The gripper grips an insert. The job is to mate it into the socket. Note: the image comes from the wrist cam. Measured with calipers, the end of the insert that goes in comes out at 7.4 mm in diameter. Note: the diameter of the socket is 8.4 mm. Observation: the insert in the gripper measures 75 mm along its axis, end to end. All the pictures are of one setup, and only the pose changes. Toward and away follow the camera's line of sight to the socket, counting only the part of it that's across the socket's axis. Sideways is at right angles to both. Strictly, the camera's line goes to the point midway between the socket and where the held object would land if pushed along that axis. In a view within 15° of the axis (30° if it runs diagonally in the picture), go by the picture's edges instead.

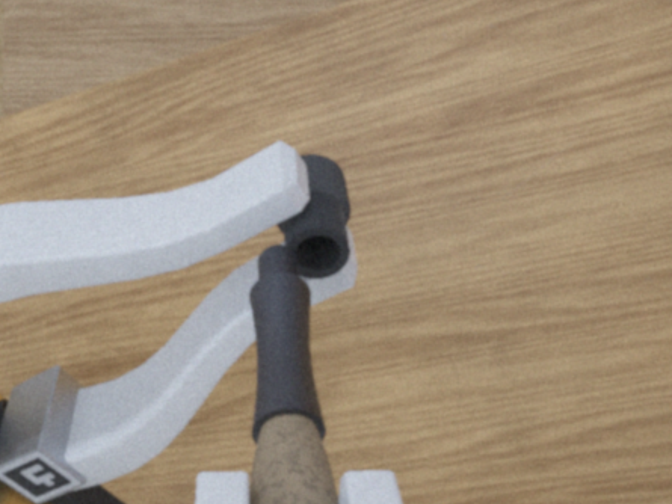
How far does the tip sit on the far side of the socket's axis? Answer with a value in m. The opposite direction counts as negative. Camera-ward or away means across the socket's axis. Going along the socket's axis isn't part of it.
-0.001
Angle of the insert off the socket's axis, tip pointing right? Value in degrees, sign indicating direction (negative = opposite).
0
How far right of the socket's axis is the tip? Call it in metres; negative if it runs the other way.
-0.007
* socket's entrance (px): (317, 254)
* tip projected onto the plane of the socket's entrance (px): (277, 253)
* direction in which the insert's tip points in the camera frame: [-0.01, -0.69, 0.72]

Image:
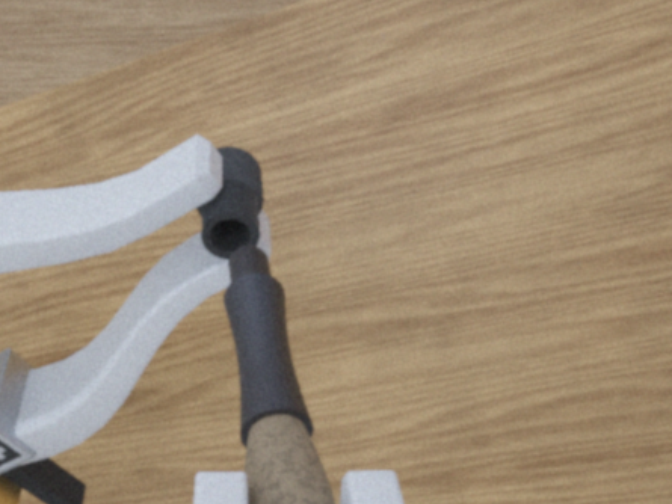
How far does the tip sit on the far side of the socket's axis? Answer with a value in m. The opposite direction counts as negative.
-0.007
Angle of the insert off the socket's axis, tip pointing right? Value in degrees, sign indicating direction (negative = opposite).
-4
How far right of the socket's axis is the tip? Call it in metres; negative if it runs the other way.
0.003
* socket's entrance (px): (230, 236)
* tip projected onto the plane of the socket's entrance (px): (245, 207)
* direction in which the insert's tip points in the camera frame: [-0.10, -0.69, 0.72]

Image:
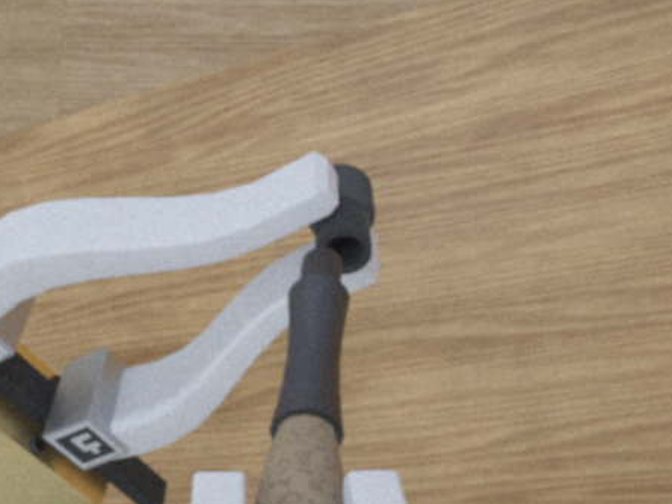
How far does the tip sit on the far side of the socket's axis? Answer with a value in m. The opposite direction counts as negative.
-0.012
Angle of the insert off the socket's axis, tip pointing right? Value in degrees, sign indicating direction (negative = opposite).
4
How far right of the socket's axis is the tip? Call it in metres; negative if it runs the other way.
-0.004
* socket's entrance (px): (343, 252)
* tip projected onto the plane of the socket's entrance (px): (320, 206)
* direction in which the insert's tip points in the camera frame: [0.12, -0.68, 0.72]

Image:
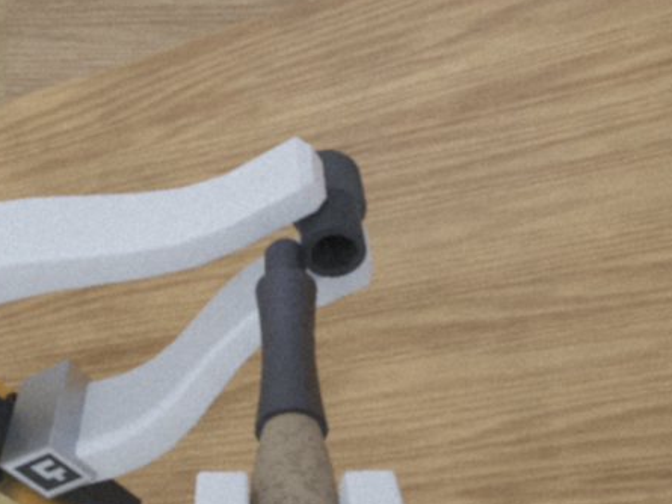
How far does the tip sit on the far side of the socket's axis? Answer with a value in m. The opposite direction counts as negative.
-0.002
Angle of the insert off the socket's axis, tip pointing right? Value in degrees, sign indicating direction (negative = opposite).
1
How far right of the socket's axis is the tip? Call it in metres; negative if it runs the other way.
-0.009
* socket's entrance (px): (334, 253)
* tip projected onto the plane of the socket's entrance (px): (284, 251)
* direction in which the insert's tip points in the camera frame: [0.01, -0.71, 0.70]

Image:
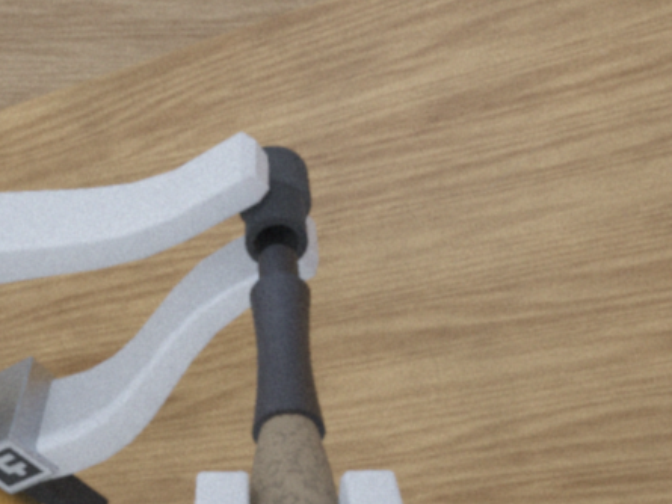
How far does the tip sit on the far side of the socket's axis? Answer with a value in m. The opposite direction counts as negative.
0.000
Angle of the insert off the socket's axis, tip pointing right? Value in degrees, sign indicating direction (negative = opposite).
0
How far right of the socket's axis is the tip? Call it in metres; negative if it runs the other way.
0.000
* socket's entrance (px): (276, 243)
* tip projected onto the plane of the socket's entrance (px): (276, 243)
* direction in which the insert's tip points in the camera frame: [-0.01, -0.69, 0.72]

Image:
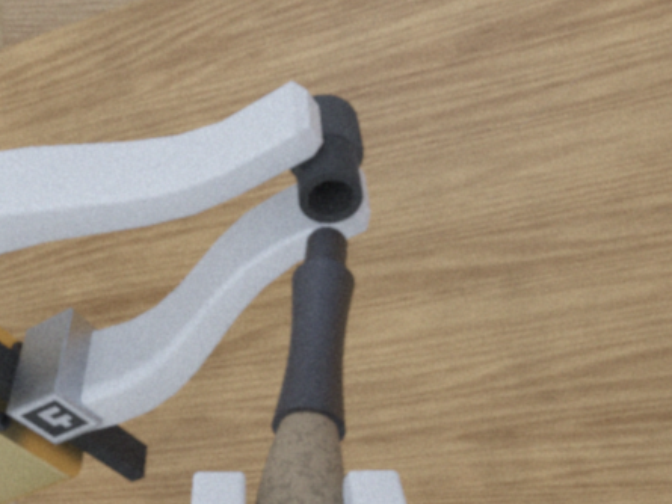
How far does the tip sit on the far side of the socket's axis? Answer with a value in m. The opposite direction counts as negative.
0.002
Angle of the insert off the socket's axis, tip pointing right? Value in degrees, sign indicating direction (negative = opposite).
8
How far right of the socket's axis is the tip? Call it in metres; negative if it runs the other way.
-0.002
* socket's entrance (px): (330, 199)
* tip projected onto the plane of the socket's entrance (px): (323, 209)
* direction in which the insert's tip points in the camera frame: [0.13, -0.75, 0.65]

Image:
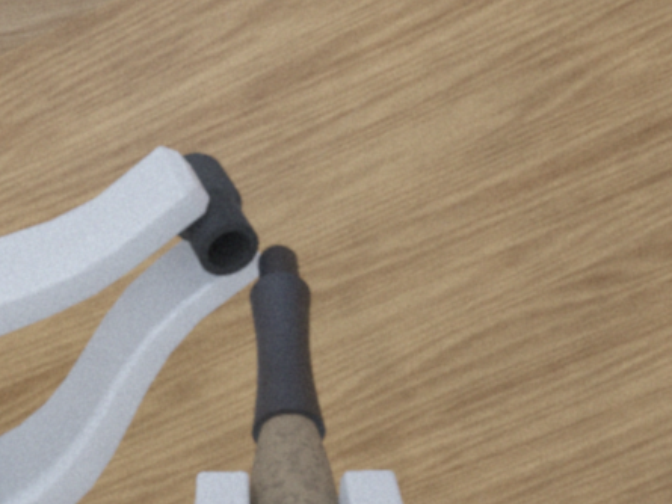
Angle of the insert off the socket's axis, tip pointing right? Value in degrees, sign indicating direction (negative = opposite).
18
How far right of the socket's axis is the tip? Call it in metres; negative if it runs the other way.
0.007
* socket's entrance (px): (229, 250)
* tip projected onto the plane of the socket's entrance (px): (266, 241)
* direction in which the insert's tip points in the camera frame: [-0.01, -0.69, 0.72]
